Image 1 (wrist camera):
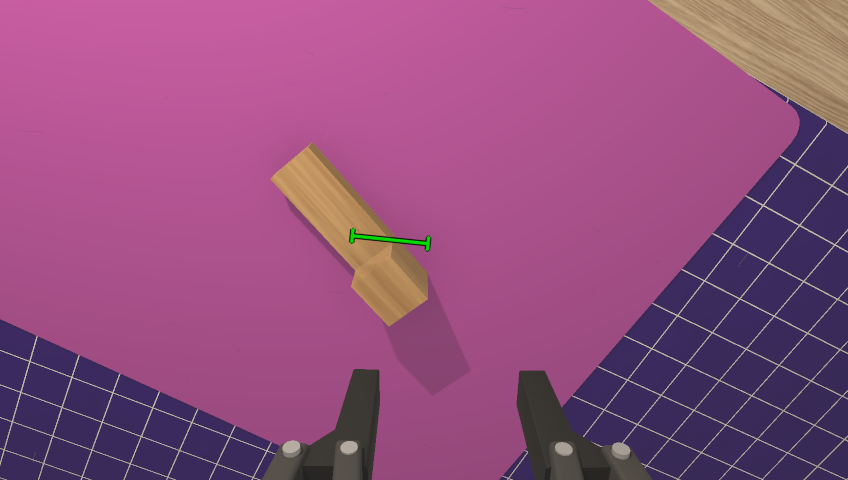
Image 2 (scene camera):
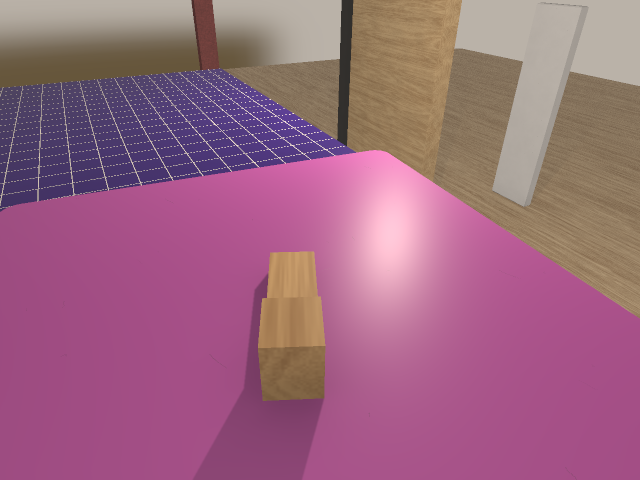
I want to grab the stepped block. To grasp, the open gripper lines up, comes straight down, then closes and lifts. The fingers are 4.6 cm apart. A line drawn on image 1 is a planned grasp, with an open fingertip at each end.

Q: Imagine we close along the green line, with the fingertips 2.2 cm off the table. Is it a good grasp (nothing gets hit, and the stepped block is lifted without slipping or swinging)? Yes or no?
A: No

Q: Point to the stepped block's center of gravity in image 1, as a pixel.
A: [365, 246]
